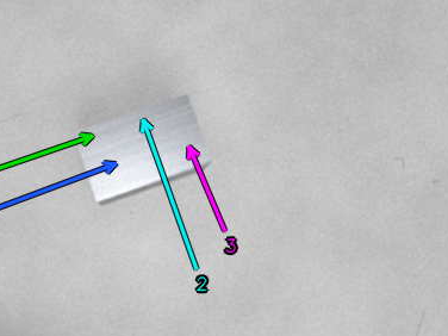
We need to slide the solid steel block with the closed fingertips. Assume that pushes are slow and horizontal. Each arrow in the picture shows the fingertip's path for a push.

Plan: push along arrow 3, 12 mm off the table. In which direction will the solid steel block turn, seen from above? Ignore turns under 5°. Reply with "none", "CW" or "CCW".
CCW
